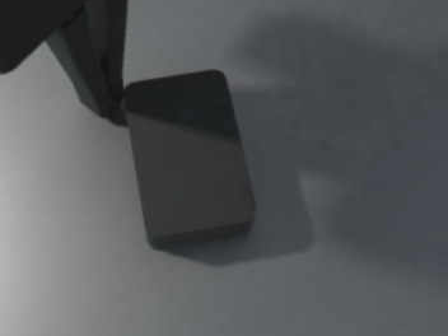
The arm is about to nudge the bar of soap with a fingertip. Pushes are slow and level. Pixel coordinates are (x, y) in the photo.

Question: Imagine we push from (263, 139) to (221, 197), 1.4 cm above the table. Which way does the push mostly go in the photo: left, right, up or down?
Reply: down

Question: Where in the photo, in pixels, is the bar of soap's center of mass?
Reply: (187, 157)

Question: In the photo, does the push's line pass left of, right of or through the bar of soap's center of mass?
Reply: Right of it

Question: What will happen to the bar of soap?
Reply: It slides, and turns clockwise by about 30° (seen from above).
